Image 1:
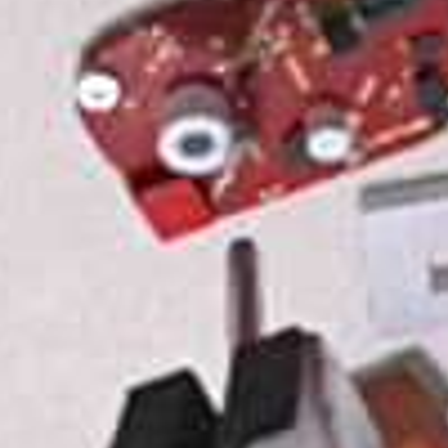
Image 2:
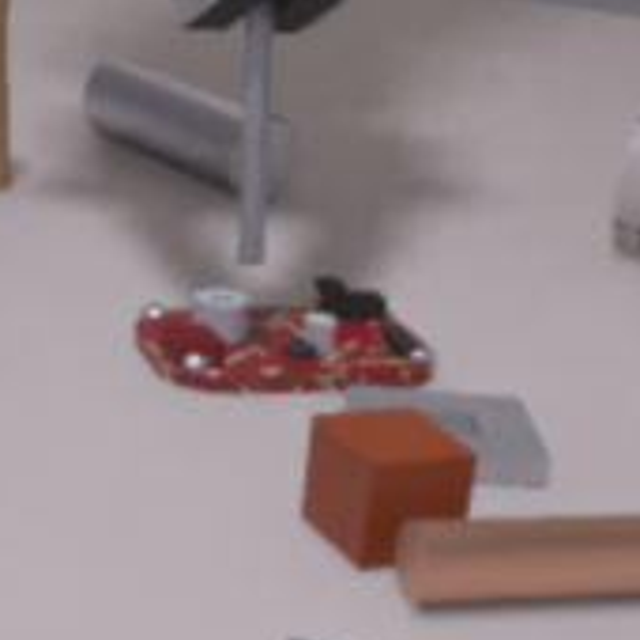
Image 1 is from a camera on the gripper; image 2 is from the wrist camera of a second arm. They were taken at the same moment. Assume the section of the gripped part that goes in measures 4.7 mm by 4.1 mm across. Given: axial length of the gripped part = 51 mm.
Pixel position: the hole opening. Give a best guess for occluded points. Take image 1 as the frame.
(196, 145)

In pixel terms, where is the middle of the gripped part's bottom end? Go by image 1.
(243, 249)

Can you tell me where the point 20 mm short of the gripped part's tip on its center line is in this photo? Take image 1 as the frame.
(246, 331)

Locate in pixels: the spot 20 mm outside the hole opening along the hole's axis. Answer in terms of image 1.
(208, 252)

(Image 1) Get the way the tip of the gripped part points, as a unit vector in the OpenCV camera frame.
[-0.11, -0.34, 0.93]

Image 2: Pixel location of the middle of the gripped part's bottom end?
(250, 265)

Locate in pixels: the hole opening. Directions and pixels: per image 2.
(222, 297)

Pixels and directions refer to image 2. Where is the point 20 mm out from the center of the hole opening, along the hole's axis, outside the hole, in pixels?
(231, 184)

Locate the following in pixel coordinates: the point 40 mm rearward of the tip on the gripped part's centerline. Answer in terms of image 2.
(259, 14)

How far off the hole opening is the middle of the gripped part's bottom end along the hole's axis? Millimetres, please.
9.4 mm

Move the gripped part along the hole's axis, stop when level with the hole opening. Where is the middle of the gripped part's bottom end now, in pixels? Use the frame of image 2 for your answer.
(246, 319)

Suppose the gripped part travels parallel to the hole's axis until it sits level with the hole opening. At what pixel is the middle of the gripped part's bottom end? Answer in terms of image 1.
(237, 201)

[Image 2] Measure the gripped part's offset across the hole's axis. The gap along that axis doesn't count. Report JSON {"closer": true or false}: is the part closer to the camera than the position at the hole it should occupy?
{"closer": true}

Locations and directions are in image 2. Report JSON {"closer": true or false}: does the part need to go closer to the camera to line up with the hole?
{"closer": false}

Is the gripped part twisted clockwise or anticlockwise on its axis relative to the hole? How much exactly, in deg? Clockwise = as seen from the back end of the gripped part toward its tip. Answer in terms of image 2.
Unclear from this view: somewhere between 20 degrees clockwise and 21 degrees anticlockwise. I'd look again from closer, or from another side.

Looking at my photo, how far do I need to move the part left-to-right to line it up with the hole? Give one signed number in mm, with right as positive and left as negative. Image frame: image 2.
-4.6 mm

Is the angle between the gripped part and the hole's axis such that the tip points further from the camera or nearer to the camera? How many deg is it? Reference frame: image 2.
nearer, 16 degrees

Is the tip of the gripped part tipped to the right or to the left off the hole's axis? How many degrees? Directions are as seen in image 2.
right, 3 degrees

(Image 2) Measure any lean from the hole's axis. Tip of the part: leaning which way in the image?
Right

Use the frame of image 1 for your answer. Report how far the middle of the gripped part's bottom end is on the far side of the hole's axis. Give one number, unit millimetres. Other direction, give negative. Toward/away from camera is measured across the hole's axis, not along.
11.5

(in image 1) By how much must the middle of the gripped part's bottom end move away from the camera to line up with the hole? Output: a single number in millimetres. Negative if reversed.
-11.5
